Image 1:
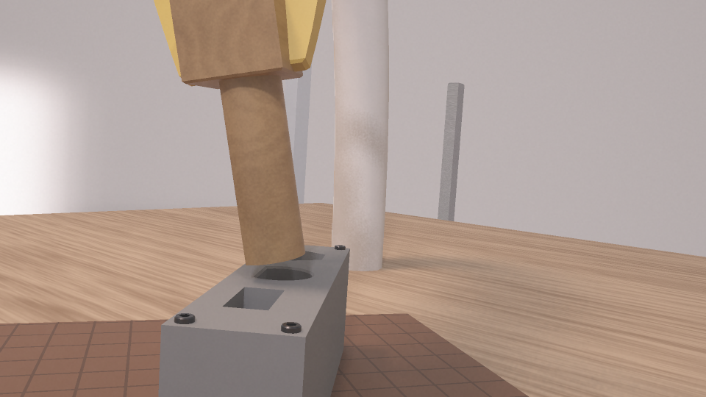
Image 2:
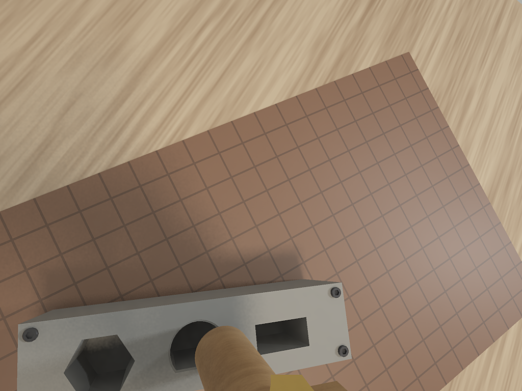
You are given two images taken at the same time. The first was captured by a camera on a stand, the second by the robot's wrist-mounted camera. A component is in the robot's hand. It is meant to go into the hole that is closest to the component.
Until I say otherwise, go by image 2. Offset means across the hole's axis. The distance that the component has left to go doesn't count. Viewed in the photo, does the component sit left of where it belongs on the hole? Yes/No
No
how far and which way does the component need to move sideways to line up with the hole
11.7 mm left
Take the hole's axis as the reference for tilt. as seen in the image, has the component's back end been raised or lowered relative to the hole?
it's been lowered.
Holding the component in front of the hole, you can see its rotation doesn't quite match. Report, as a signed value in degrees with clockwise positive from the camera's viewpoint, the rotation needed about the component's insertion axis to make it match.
-2 degrees
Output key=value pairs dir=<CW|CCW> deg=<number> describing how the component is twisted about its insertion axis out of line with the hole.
dir=CW deg=2
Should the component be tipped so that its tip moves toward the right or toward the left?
Its tip should move toward the right.
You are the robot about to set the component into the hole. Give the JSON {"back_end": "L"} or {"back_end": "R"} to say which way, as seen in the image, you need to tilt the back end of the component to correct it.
{"back_end": "L"}
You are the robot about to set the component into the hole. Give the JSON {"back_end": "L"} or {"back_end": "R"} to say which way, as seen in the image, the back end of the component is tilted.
{"back_end": "R"}
